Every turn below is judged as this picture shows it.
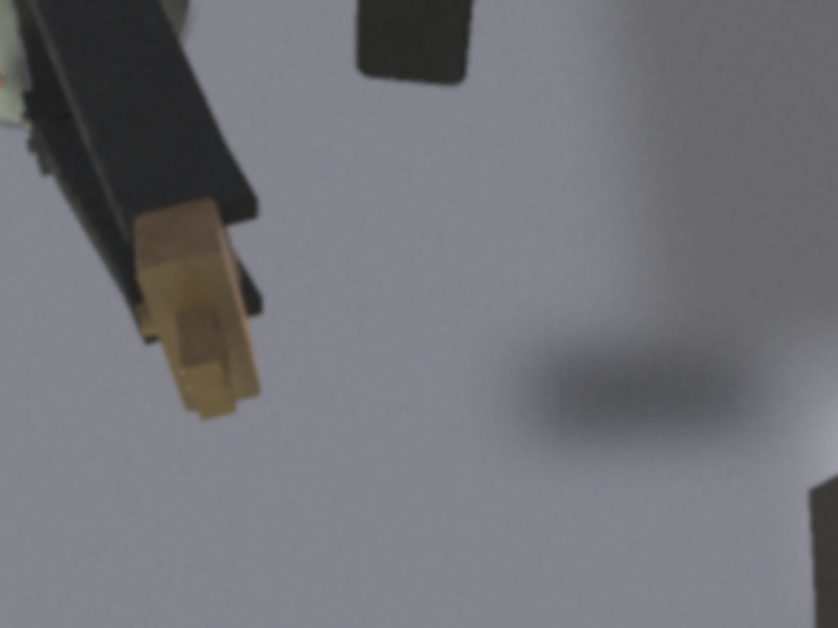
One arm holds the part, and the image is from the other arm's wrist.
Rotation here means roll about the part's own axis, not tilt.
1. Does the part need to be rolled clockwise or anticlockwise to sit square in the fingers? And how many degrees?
Clockwise, 9°
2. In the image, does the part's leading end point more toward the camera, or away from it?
Toward
